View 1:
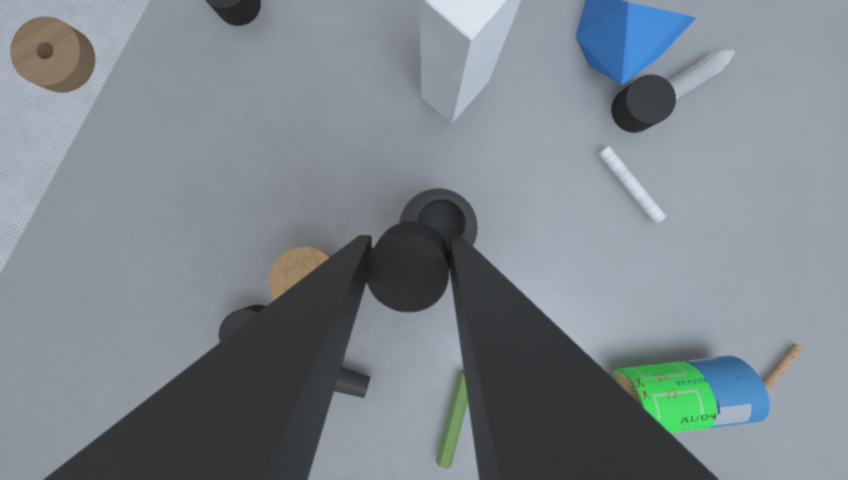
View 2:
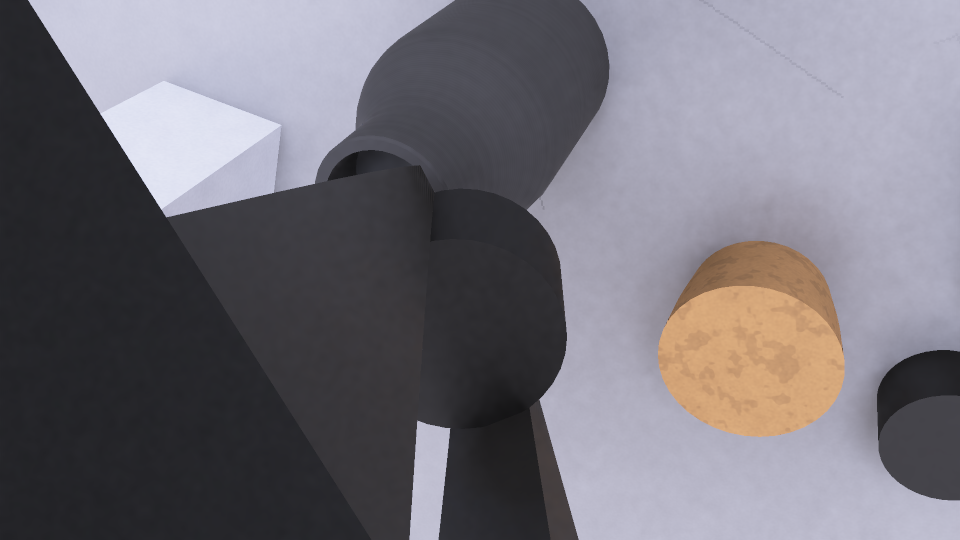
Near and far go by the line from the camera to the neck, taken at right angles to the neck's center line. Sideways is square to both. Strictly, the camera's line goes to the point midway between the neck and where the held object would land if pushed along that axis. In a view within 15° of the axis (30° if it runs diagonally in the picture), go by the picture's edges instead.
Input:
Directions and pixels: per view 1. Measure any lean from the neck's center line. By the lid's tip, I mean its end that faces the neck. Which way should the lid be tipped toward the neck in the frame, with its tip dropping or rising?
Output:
dropping
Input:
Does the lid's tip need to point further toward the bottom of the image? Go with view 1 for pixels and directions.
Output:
Yes
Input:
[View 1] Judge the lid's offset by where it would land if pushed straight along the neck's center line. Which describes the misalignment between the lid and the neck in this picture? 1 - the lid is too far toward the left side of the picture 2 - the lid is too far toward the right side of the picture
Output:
1
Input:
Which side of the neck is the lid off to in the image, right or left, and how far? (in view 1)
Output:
Left, 10.9 mm
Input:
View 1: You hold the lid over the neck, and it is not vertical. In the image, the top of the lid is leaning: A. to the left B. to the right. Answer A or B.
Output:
A
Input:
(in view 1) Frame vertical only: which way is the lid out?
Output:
Toward the bottom
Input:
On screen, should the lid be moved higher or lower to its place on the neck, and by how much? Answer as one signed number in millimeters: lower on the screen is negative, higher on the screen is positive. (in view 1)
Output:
+12.6 mm
